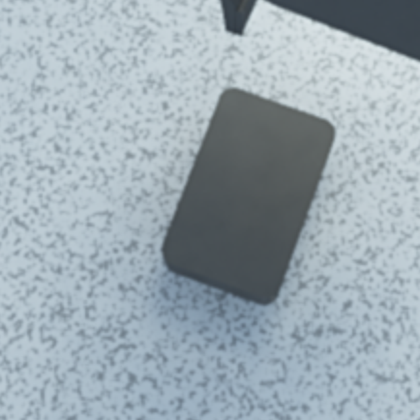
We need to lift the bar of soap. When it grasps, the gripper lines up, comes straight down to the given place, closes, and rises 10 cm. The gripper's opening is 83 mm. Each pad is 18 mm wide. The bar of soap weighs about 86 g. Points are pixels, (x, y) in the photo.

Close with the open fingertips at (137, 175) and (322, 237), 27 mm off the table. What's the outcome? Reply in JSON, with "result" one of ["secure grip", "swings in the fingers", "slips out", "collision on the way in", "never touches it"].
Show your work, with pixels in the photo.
Way in: clear.
Between the pads: nothing. They close 2 mm short of it.
Answer: {"result": "never touches it"}
